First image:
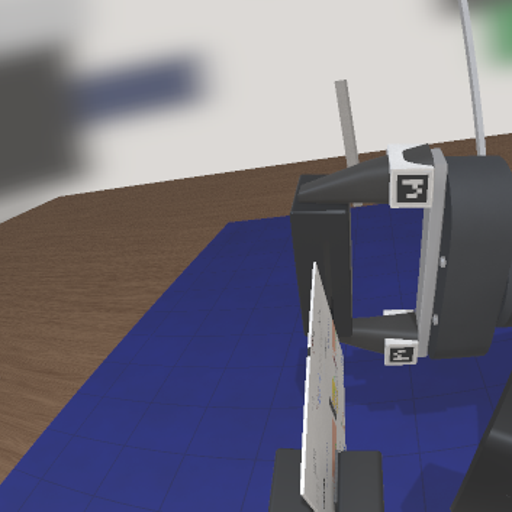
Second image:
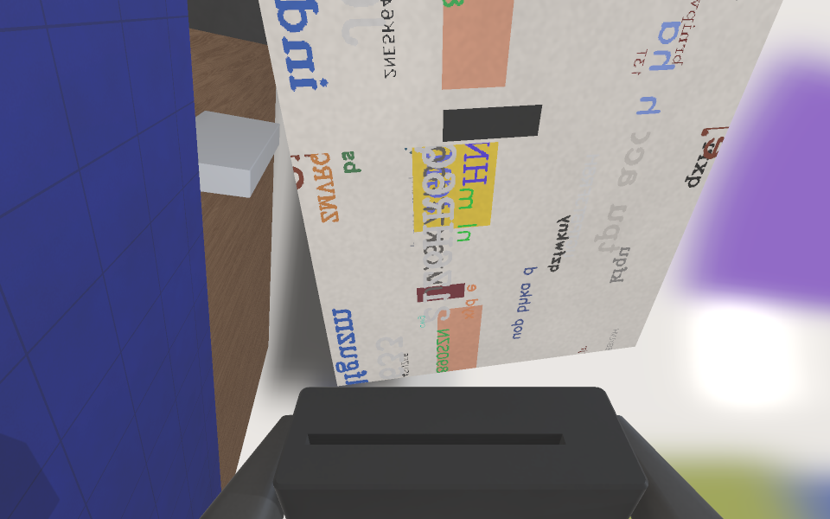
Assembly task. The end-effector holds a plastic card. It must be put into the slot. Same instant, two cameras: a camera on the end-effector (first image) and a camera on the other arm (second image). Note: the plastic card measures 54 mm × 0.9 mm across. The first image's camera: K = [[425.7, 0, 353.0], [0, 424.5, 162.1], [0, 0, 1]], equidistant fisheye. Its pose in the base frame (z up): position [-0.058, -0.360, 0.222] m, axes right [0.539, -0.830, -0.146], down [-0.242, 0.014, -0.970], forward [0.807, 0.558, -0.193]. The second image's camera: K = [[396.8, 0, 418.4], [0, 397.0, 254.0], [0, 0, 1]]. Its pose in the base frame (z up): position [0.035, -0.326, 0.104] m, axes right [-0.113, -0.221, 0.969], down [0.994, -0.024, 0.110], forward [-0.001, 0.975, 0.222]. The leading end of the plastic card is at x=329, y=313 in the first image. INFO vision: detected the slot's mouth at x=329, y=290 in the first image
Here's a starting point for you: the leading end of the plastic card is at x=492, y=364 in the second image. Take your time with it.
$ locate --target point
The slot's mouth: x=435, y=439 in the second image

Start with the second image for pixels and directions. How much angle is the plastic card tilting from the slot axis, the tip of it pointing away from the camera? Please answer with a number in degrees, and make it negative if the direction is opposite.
2
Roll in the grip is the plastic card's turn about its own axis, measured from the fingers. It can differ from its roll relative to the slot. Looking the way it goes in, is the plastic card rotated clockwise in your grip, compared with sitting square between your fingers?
No
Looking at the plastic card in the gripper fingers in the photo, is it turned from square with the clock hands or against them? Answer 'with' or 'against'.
against
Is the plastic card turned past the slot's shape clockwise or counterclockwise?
counterclockwise
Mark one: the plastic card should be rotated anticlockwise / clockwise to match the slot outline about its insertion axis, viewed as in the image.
clockwise
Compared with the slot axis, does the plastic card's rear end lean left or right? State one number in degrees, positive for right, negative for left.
0
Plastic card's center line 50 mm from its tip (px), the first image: x=328, y=421
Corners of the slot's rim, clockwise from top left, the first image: x=322, y=240, x=328, y=240, x=334, y=331, x=329, y=331
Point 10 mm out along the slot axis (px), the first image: x=328, y=305
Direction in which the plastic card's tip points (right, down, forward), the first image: [-0.03, -0.41, 0.91]
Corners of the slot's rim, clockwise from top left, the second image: x=307, y=433, x=562, y=433, x=566, y=444, x=304, y=444
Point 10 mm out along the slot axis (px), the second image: x=436, y=409
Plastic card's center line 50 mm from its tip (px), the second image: x=535, y=47
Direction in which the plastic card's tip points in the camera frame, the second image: [0.01, 0.82, 0.57]
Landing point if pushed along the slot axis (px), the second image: x=480, y=447
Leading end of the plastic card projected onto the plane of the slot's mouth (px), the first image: x=332, y=274
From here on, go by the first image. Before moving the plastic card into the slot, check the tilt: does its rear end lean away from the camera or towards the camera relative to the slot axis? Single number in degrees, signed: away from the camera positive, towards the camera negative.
1
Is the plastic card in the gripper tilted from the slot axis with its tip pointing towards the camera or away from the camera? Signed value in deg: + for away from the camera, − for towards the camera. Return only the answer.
-1
